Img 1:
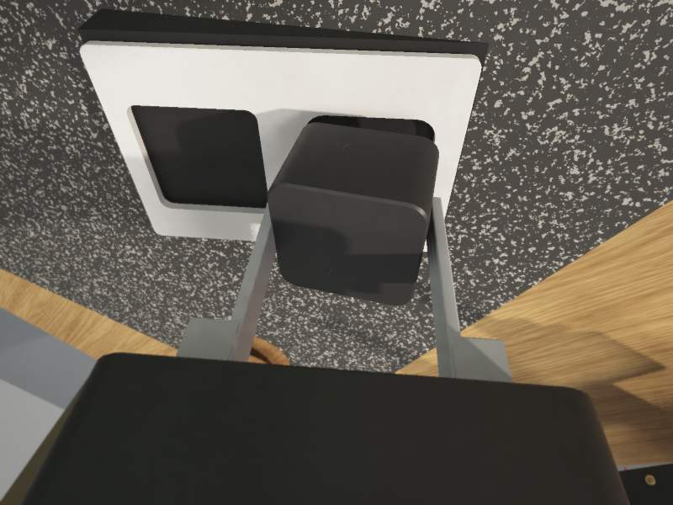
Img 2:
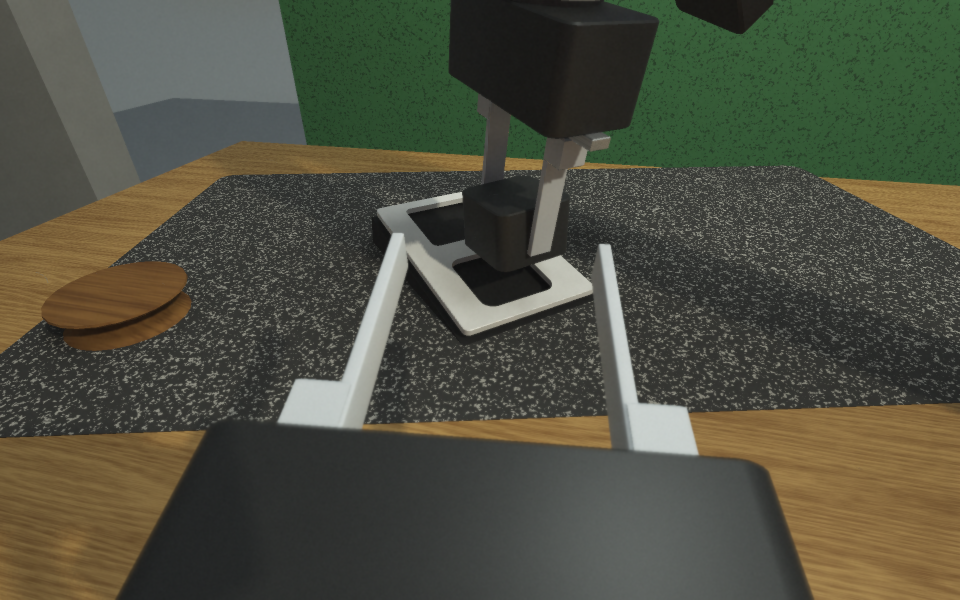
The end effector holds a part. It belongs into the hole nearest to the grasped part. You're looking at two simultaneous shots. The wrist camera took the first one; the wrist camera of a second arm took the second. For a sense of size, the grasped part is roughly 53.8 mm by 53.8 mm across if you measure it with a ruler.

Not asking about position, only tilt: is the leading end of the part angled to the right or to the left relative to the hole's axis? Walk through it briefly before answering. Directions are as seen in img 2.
Leading end at (514, 247)
30 mm back along its center line: (514, 205)
If it were straight, that would be at (520, 208)
The difference has a component of 5.9 px to the left
At about 1.56 px/mm, that's 5.9 / 1.56 = 3.8 mm
Its back end leans asin(3.8 / 30) = 7° that way, so its leading end points to the right
Answer: right
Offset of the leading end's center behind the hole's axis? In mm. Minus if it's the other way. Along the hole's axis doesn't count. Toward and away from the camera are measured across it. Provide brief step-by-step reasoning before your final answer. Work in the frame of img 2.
Img 2: leading end at (514, 247), hole at (501, 274)
Img 1: leading end at (365, 185), hole at (366, 173)
Let g be the gap along the axis, d the offset away from img 2's camera, and s the offset to the right in img 2
s ≈ 6.5 mm
In img 2 it looks 19.0 mm out along the axis: 0.8 g + 0.6 d - 0.01 s = 19.0
In img 1 it looks 4.9 mm out along the axis: 0.58 g - 0.49 d - 0.65 s = 4.9
Solving: g = 20.0 mm, d = 5.1 mm
Answer: 5.1
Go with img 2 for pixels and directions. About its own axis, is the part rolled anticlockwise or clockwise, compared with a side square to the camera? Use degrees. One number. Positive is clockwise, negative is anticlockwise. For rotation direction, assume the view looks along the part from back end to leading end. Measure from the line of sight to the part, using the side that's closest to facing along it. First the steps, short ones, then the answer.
Across its leading end, its midline runs from (481, 257) to (545, 237)
Square to the camera, that would run from (476, 247) to (553, 247)
So it's rolled about 33° anticlockwise
Answer: -33
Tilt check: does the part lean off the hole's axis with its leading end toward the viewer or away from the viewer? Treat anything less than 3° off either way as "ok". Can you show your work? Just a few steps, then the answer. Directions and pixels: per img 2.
If it were straight, the part would be seen about 56° from end-on
It's seen about 63° from end-on
Its back end leans 63 - 56 = 7° away from the viewer, so its leading end points toward the viewer
Answer: toward
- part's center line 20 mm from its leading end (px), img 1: (355, 217)
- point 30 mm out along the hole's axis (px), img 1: (364, 215)
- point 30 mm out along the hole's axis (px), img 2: (506, 237)
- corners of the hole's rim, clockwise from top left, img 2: (447, 261), (513, 244), (557, 286), (486, 309)
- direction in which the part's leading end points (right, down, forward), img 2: [0.04, 0.83, 0.55]
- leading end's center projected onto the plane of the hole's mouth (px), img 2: (511, 270)
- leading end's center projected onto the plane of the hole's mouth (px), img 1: (367, 157)
